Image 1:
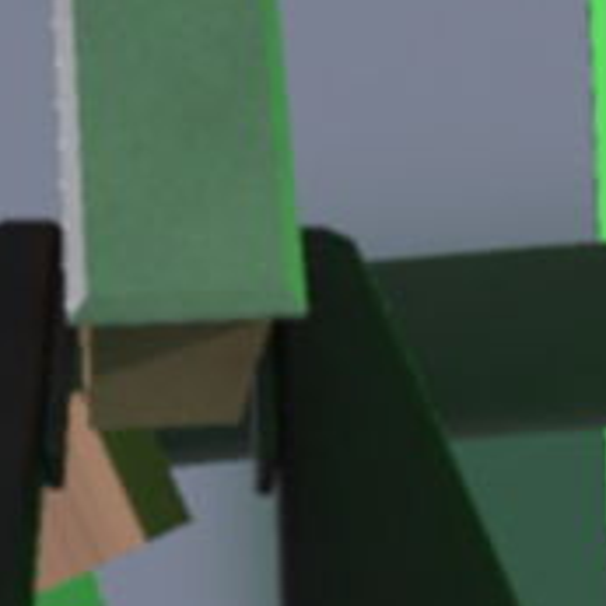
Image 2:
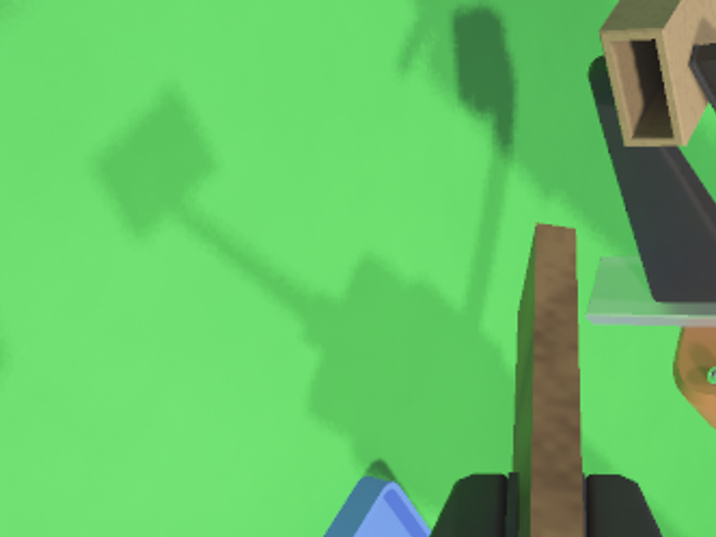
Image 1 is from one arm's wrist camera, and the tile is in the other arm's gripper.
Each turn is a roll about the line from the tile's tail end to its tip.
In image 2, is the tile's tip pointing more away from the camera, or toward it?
away
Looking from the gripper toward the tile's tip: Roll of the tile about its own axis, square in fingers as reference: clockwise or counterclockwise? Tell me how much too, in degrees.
10° clockwise
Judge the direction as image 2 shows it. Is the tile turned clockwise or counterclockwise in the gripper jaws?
clockwise
